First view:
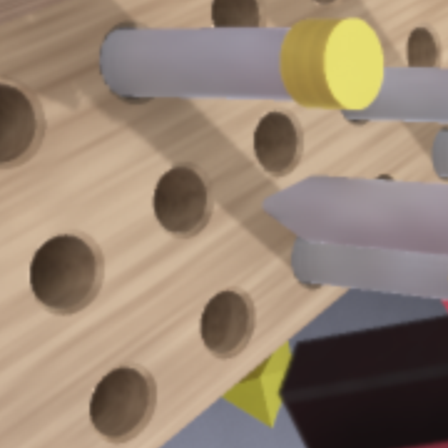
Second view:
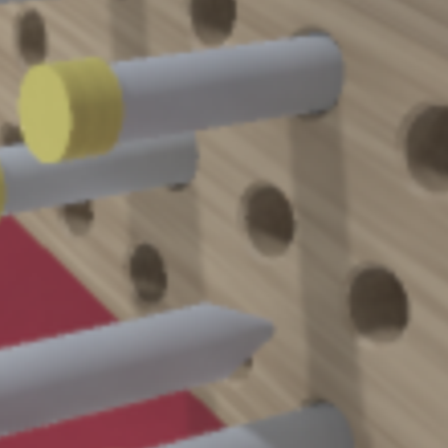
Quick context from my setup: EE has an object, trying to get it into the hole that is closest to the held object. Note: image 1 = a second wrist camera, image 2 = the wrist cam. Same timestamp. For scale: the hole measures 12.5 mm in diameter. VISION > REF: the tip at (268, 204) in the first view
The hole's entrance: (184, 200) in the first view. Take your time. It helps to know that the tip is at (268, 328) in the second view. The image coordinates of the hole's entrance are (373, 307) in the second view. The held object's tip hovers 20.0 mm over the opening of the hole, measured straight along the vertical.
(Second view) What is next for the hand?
Shift the object 1 mm down in the image and 1 mm closer to the camera. Then push it straight in.
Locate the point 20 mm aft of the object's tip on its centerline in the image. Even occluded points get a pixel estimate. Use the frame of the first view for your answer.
(357, 212)
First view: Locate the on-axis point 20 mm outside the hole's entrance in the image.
(265, 207)
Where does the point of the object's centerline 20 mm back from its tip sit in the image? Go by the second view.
(158, 355)
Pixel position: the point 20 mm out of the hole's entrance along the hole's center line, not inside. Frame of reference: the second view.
(271, 331)
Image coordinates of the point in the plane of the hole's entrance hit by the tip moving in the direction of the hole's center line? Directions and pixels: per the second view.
(369, 304)
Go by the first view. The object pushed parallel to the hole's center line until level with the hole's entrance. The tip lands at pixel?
(187, 198)
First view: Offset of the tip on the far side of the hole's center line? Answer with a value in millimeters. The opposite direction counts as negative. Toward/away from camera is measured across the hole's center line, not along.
1
